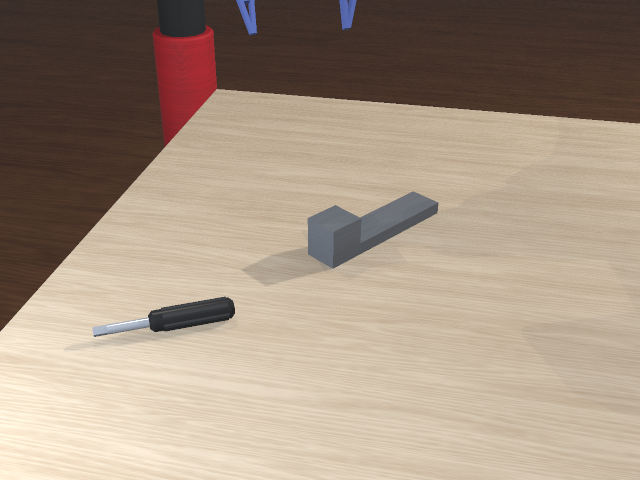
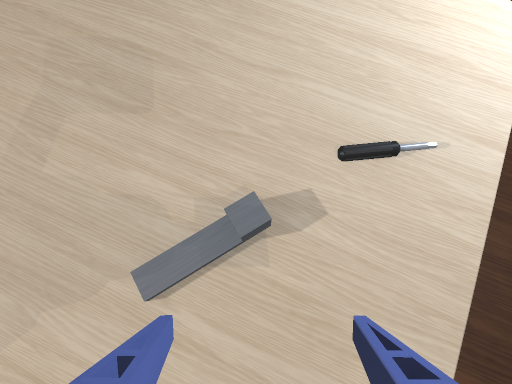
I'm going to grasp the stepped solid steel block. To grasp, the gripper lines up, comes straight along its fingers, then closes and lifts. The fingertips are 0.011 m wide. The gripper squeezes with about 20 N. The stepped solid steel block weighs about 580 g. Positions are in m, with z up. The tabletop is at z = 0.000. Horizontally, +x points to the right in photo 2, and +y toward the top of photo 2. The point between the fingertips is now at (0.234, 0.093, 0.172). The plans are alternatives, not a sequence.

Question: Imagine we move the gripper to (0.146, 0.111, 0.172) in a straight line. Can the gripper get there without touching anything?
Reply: Yes

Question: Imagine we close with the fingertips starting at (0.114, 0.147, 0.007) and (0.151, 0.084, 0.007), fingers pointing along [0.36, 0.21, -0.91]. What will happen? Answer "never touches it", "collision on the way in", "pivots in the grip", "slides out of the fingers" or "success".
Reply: pivots in the grip

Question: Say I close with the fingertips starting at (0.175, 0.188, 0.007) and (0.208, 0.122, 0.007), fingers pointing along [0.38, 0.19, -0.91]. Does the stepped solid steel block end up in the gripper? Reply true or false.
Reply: true

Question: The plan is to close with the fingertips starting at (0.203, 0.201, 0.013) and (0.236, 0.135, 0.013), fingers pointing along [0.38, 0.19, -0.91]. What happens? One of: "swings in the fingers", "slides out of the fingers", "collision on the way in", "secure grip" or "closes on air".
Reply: secure grip

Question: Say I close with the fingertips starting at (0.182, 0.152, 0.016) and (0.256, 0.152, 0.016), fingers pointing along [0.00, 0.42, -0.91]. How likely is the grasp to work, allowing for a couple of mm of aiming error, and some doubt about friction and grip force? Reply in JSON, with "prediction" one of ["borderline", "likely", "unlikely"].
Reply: {"prediction": "unlikely"}

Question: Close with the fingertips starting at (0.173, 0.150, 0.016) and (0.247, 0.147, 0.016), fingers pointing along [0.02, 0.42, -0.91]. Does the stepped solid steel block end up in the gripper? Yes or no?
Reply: No

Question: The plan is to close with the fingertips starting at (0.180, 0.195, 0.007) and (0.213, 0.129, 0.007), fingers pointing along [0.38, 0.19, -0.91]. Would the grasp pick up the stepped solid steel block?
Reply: Yes.

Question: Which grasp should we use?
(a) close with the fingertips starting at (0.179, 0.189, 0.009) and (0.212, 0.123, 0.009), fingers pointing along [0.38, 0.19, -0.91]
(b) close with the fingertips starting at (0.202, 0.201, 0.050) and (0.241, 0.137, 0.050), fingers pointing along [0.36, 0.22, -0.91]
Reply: (a)

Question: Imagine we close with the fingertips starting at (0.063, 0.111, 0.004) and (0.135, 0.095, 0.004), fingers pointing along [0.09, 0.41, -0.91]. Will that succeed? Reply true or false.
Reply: false

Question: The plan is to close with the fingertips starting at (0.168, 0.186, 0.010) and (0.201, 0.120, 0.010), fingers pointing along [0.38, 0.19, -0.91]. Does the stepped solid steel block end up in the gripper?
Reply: Yes

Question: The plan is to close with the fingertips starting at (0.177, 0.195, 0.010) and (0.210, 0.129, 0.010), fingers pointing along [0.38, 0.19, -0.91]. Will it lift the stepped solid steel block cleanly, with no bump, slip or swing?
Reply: Yes
